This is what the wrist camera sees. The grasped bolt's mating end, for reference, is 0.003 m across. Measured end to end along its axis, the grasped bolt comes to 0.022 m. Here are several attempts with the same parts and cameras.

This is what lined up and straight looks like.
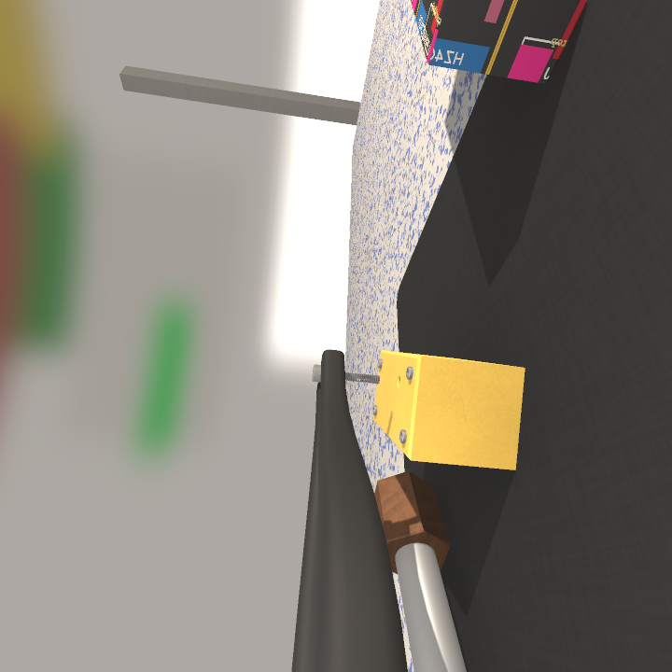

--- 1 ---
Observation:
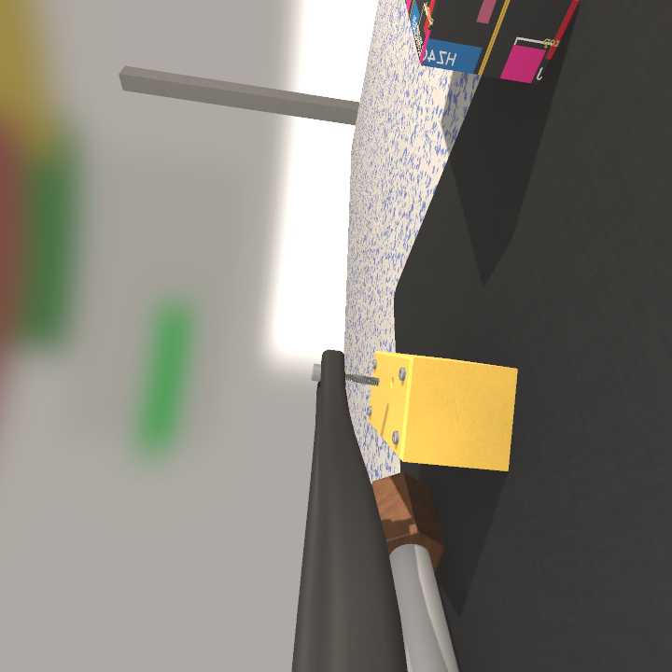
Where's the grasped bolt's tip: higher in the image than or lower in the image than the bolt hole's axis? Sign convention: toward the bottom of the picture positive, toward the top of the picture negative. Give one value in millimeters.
0.2
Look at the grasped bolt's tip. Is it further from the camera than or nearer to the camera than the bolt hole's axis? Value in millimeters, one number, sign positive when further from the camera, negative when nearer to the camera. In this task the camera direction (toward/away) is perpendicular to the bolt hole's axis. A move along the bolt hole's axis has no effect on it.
-1.0
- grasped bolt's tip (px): (378, 382)

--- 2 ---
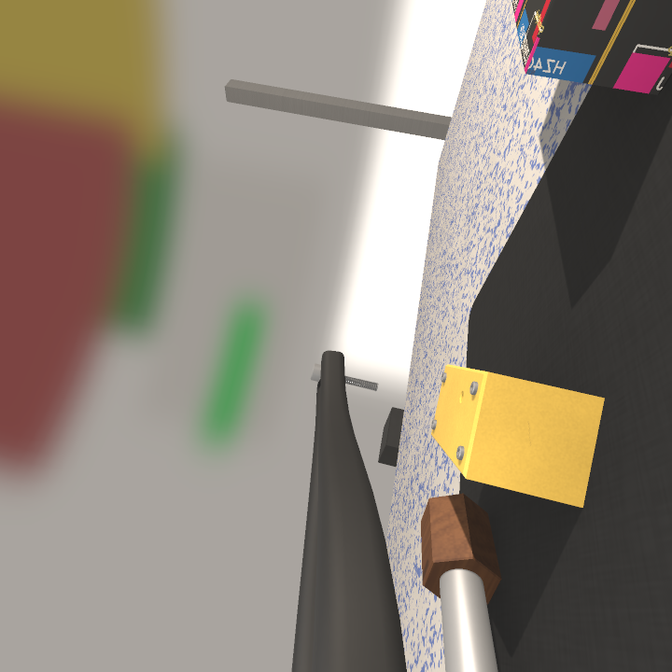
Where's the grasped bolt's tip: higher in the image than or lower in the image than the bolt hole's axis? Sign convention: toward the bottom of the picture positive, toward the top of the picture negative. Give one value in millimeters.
3.1
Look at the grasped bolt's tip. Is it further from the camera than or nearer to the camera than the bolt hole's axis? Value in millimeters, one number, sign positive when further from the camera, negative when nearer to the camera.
1.2
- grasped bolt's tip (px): (377, 387)

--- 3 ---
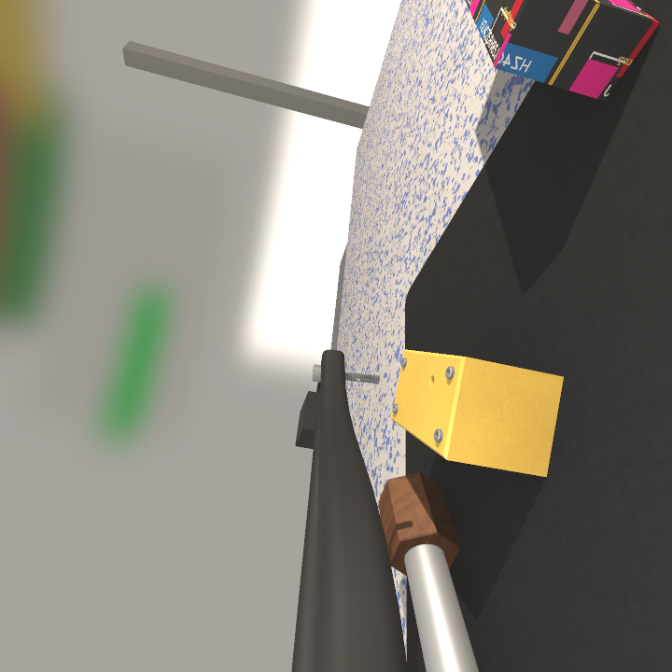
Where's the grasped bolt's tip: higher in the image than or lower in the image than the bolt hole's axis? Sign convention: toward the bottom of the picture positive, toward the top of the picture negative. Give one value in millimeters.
2.8
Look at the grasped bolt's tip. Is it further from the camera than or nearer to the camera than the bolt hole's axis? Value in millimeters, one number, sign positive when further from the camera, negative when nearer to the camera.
2.2
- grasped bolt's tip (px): (378, 379)

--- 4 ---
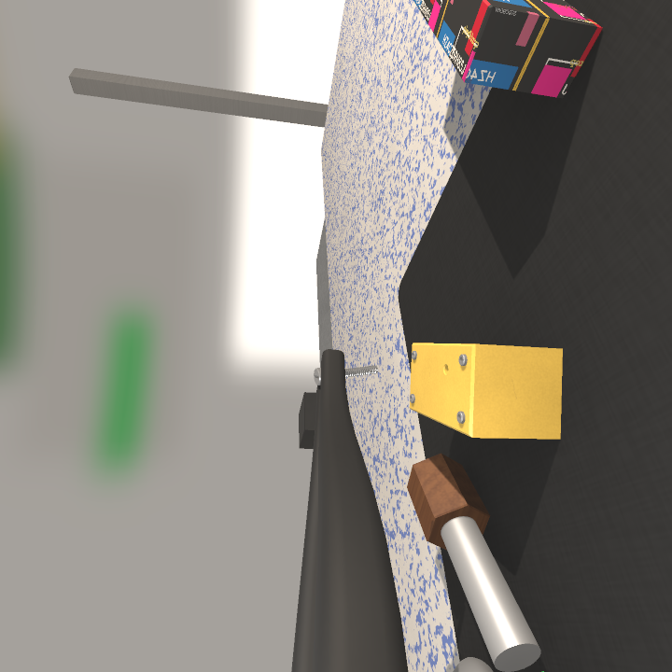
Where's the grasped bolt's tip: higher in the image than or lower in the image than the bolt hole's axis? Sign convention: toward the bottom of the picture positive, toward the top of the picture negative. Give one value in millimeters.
1.0
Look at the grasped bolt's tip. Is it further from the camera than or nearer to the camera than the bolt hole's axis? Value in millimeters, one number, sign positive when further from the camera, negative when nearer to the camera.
-4.6
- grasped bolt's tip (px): (376, 369)

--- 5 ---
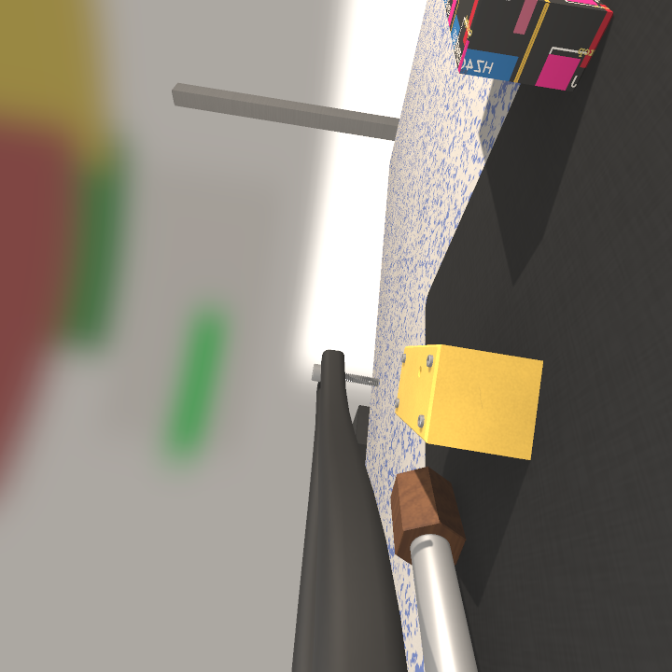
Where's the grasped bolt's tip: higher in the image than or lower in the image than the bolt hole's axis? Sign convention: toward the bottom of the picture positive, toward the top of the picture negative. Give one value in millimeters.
5.9
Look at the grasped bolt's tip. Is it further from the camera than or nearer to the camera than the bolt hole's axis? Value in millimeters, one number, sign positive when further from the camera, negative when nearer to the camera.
-6.7
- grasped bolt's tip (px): (378, 382)

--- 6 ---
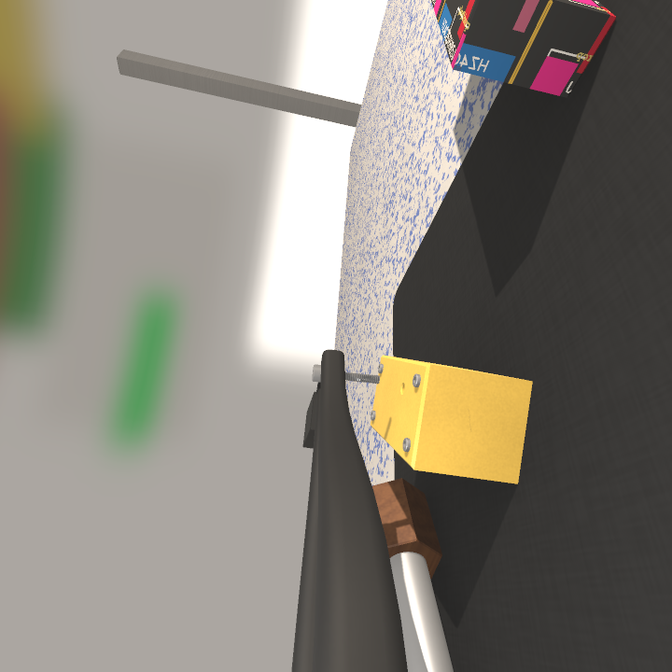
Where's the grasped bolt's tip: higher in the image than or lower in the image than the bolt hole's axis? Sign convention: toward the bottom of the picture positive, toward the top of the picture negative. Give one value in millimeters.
-1.7
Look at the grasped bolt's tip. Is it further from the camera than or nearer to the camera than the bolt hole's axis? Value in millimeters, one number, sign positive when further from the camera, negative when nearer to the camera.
2.3
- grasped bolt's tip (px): (378, 379)

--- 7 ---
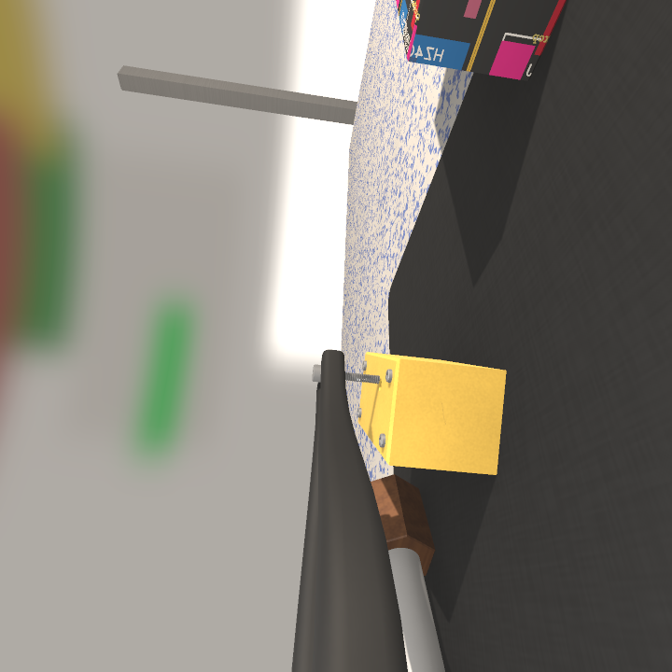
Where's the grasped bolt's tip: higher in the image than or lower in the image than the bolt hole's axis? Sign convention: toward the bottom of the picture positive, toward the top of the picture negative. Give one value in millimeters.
-1.5
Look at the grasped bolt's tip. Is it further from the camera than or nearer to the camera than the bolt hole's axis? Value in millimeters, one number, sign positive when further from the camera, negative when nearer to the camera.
1.8
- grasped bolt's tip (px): (378, 379)
